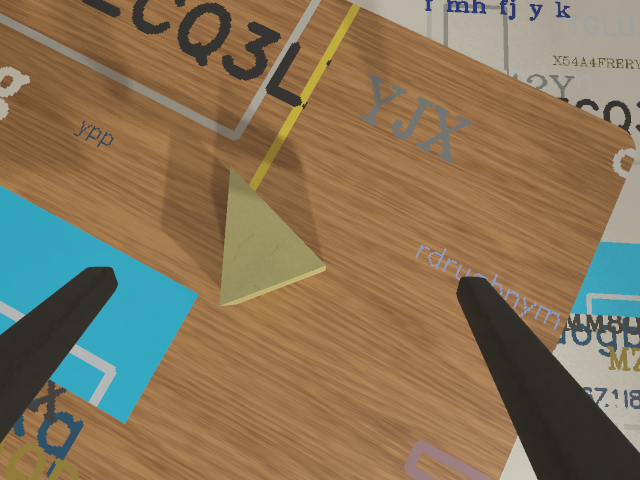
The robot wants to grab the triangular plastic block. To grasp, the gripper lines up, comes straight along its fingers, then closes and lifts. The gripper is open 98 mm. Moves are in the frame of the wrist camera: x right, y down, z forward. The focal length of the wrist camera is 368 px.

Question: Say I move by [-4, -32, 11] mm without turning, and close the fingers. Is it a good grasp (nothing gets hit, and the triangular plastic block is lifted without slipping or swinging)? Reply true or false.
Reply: false

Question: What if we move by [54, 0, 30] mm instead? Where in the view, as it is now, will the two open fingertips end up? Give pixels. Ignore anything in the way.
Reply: [306, 268] and [573, 275]
